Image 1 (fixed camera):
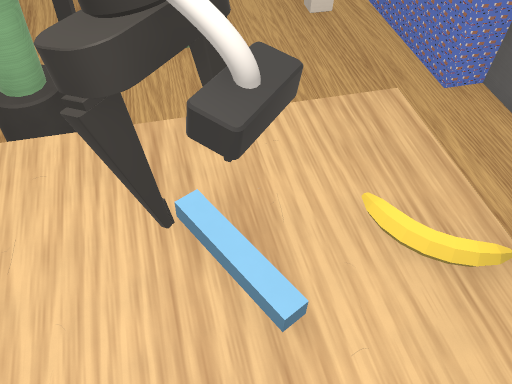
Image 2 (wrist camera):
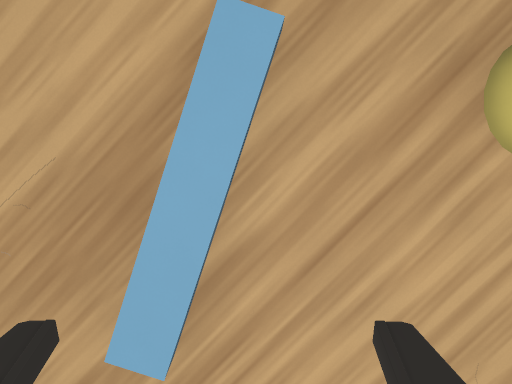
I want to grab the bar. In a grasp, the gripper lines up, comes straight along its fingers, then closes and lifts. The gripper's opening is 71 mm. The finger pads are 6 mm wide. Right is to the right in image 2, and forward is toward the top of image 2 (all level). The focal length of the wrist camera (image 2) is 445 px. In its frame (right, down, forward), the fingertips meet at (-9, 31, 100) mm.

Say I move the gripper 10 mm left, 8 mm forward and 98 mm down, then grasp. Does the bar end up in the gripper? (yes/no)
yes

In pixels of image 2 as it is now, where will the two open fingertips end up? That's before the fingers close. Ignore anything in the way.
(135, 219) and (295, 219)
